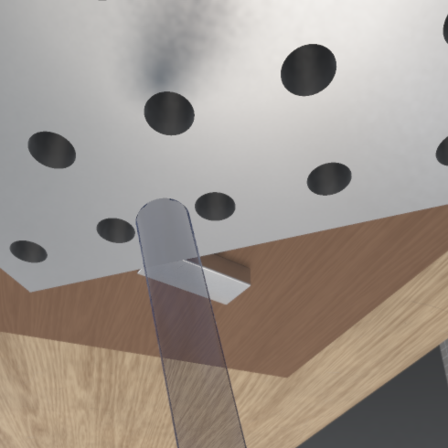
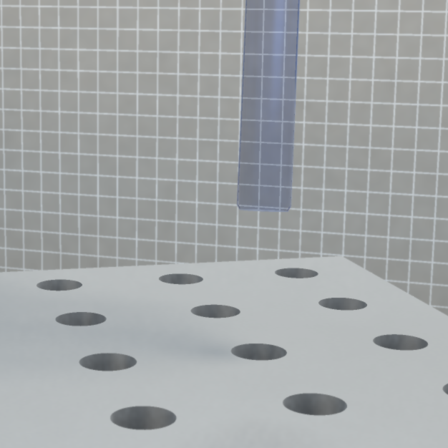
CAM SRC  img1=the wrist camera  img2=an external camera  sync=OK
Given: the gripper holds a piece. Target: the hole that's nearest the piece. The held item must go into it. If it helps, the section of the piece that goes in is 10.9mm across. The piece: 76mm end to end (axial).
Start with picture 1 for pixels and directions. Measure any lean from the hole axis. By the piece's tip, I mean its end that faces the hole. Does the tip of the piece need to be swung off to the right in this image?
Yes.
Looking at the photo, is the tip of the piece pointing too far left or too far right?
It's pointing too far left.
